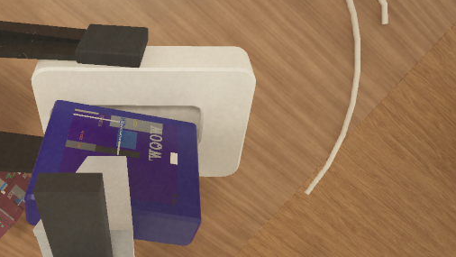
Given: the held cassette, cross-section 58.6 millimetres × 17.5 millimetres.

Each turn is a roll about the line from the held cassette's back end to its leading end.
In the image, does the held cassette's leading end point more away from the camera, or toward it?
away

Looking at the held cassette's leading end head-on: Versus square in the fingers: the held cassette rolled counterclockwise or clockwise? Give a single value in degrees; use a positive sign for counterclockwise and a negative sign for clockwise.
11

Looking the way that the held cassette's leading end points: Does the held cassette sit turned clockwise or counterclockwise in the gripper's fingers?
clockwise
